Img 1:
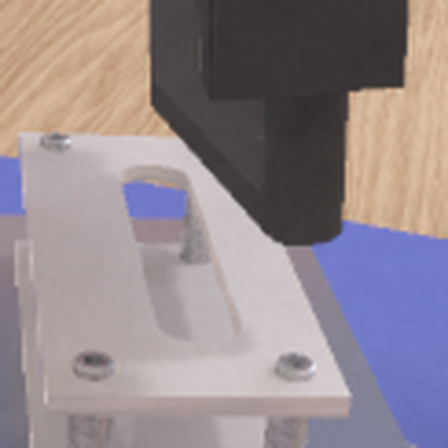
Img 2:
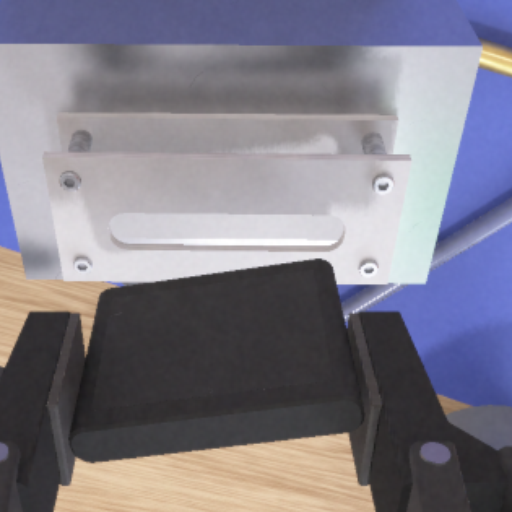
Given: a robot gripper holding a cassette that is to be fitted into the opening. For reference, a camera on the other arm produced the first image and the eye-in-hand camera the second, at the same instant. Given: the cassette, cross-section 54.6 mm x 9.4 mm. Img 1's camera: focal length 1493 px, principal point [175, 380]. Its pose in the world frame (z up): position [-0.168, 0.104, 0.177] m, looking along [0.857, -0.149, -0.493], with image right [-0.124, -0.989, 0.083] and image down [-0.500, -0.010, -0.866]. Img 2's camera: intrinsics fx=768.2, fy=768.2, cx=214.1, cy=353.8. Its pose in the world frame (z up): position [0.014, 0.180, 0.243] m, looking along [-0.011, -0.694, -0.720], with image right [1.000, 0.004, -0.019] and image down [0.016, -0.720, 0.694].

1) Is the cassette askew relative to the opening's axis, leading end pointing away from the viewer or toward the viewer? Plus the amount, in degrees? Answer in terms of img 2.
5° away
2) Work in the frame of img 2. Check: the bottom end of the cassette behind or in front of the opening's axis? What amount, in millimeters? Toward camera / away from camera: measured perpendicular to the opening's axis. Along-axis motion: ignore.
6.9 mm behind
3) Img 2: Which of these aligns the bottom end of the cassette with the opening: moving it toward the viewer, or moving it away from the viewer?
Toward
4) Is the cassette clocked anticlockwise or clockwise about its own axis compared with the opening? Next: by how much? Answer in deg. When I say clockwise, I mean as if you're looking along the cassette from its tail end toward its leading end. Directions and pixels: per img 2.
10° anticlockwise
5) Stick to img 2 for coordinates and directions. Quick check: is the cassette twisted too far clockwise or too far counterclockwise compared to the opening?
counterclockwise
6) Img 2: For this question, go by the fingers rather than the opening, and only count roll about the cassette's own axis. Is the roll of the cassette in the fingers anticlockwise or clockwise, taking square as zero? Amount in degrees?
10° anticlockwise
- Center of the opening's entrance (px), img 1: [174, 243]
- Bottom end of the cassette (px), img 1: [237, 165]
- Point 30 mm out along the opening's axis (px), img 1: [194, 24]
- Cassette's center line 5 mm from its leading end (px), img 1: [237, 128]
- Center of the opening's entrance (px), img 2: [226, 232]
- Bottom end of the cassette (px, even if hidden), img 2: [215, 289]
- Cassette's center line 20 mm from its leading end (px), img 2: [214, 341]
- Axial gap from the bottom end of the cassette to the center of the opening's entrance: 12.5 mm
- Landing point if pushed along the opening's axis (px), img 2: [216, 256]
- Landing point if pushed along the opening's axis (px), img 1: [227, 252]
